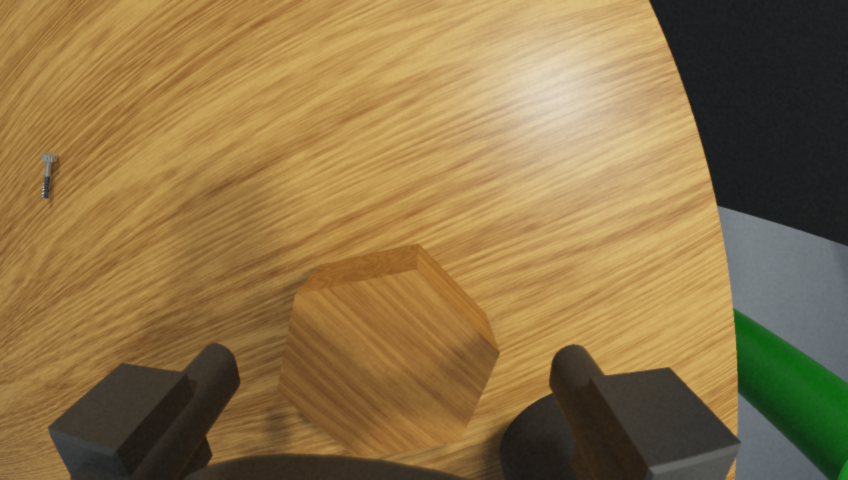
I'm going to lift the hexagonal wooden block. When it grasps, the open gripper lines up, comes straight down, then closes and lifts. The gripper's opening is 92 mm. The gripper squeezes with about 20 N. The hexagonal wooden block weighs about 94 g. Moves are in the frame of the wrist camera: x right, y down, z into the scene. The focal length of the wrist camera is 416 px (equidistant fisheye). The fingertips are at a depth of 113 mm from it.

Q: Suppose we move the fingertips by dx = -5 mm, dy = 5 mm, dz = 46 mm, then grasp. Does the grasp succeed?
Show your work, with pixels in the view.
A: Open fingertips: (277, 345) and (504, 346)
Their height above the table: 15 mm
Way in: clear.
The fingers overlap it by 20 mm from their tips.
Width at the pads: 79 mm
Once gripped, the pads press on it about 10° from head-on.
Weight: about 94 g
Center of mass: (386, 353), 1 mm horizontally from the middle of where it's gripped
The pads can hold that.
Answer: Yes
